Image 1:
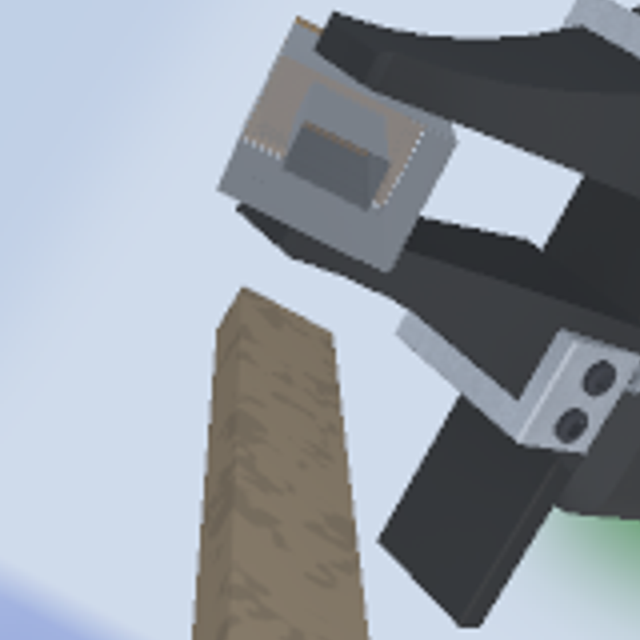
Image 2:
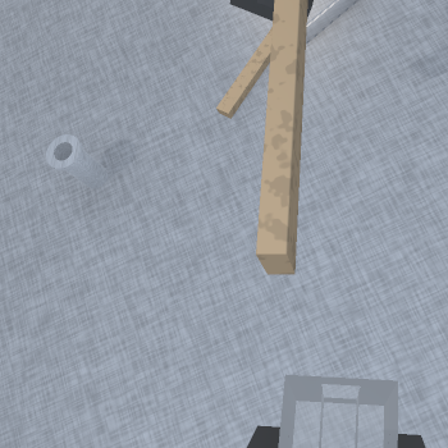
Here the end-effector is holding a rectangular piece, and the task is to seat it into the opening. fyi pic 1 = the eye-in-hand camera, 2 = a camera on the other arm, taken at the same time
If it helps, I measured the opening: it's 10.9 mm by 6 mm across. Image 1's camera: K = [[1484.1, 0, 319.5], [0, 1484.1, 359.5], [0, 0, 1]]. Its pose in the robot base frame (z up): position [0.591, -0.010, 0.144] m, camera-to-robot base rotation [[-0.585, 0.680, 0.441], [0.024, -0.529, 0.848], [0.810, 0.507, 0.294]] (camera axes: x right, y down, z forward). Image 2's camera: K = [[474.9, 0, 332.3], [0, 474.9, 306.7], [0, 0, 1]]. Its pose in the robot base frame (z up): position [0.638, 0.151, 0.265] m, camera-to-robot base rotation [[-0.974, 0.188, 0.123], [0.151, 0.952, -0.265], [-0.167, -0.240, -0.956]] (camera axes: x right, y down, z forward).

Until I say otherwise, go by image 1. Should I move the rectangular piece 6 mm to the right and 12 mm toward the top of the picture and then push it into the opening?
No. Tilt the rectangular piece's back end 3° to the left and 4° toward the top of the picture, pivoting on its tip. Twist it 4° anticlockwise, as seen from its back end. Then make that move, and slide it straight in.
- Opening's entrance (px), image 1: (336, 166)
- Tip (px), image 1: (275, 332)
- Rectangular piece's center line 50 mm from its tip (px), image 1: (280, 597)
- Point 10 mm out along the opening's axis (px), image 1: (335, 185)
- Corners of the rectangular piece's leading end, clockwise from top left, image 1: (242, 284), (334, 333), (306, 378), (215, 331)
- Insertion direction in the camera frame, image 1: [0.02, -0.32, 0.95]
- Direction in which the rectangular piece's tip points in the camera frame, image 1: [-0.04, -0.38, 0.92]
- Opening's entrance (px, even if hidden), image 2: (340, 392)
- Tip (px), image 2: (276, 264)
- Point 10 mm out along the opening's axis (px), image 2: (343, 336)
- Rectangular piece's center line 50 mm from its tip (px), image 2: (288, 53)
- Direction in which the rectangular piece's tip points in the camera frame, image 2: [-0.02, 0.96, -0.29]
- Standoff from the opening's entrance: 24 mm
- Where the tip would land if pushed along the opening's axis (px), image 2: (262, 387)
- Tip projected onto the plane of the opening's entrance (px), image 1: (285, 270)

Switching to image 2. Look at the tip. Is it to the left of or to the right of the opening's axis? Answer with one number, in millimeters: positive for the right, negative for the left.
-13
